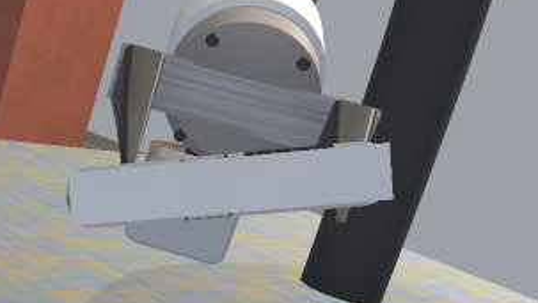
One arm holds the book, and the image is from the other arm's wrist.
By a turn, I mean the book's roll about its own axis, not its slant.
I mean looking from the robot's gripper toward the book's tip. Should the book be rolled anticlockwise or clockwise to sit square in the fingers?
Anticlockwise

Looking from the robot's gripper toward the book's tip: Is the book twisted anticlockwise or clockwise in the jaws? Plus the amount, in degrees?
Clockwise, 21.4°

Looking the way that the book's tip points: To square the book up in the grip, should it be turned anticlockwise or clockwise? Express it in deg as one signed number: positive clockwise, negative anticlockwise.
-21.4
